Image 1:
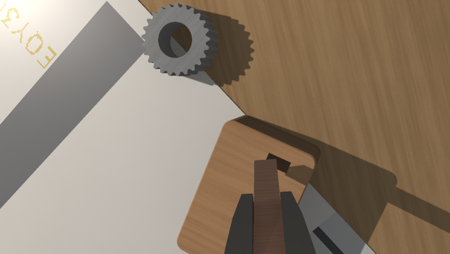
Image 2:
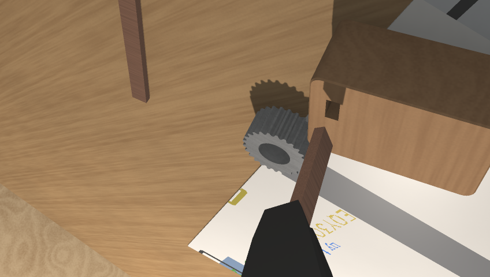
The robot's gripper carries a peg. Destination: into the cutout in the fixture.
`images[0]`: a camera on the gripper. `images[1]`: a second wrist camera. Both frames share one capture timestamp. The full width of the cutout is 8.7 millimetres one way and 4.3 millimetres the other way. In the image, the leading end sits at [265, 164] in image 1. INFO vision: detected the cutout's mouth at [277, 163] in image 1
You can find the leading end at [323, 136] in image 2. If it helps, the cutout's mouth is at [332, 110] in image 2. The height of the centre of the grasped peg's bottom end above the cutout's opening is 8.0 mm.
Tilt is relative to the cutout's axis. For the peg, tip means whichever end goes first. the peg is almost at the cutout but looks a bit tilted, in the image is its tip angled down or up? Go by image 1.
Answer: its tip is angled up.

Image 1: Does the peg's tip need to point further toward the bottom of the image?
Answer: Yes

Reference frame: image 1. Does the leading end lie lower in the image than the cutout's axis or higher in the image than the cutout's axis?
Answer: Higher

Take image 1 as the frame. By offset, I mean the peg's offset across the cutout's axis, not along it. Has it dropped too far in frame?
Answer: No
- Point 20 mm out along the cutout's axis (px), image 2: [309, 162]
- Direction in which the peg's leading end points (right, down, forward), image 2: [0.30, -0.64, 0.70]

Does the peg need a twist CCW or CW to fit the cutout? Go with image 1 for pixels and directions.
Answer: It needs a 25.9° twist CW.

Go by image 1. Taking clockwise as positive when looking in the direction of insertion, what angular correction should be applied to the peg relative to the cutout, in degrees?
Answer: 25.9°
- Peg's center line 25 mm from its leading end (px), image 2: [305, 196]

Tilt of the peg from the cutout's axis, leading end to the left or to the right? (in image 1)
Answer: Left

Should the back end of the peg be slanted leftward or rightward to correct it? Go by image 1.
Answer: It should be slanted leftward.
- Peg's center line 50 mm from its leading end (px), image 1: [268, 238]
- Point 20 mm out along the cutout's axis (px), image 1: [268, 173]
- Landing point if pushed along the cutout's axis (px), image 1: [269, 160]
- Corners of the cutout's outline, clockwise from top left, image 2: [326, 99], [340, 103], [338, 120], [324, 116]
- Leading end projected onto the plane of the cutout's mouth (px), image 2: [332, 116]
